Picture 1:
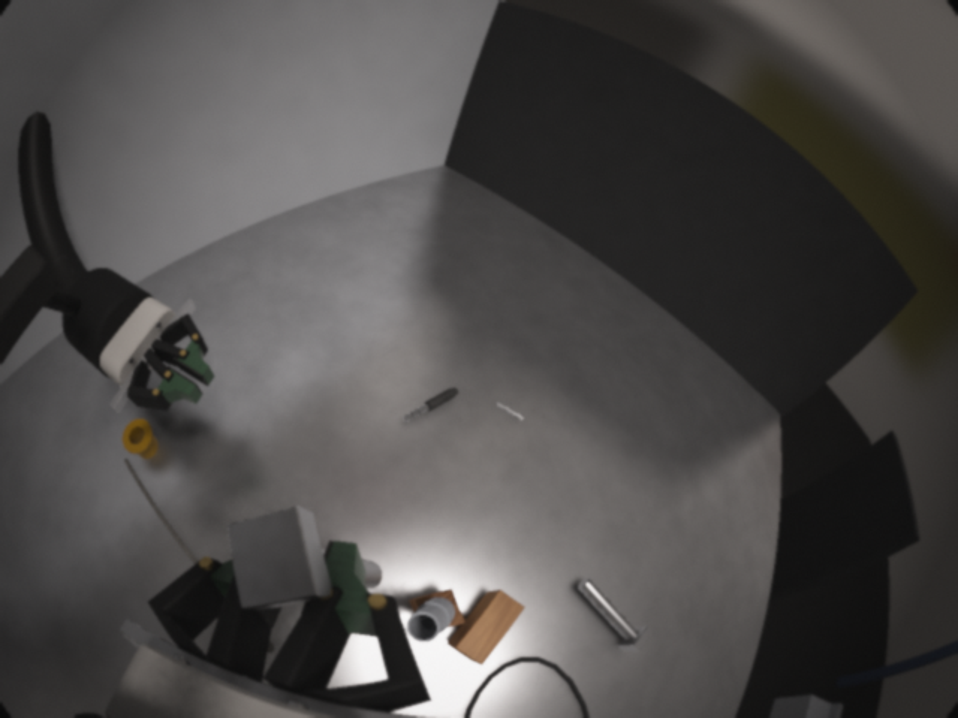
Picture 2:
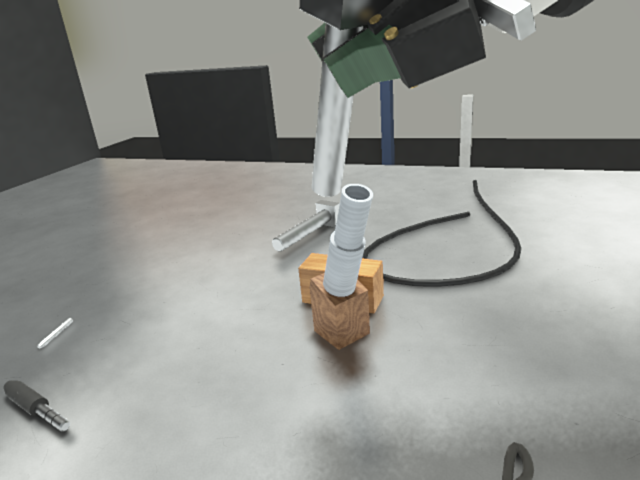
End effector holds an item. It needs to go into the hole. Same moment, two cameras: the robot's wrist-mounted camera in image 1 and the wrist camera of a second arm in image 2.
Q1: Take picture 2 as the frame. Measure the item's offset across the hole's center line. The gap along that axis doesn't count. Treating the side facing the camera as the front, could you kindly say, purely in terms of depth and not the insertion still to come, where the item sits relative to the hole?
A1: In front of it
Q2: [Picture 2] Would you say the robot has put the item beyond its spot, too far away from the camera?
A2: No
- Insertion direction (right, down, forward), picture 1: [0.01, 0.54, 0.84]
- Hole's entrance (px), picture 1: [423, 627]
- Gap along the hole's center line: 21 mm
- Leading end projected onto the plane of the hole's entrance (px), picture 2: [321, 222]
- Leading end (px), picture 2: [326, 189]
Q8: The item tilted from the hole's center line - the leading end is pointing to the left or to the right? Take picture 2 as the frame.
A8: Right
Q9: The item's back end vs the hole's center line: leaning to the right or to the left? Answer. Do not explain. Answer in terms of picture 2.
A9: Left
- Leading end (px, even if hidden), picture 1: [369, 574]
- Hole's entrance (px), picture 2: [357, 192]
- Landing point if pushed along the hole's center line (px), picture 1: [380, 574]
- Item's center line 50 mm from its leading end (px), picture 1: [328, 569]
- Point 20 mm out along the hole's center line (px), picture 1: [416, 633]
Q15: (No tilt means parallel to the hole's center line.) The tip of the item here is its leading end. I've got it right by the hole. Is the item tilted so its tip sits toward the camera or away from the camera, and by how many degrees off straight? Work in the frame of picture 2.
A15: Tip away from the camera, 2°
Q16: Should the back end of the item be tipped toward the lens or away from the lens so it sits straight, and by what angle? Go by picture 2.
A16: Away from the lens, 2°
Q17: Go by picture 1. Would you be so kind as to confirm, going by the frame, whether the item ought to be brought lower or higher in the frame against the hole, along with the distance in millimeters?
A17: Lower, 28 mm
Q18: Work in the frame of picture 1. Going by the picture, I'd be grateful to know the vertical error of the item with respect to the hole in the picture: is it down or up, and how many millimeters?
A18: Up, 28 mm
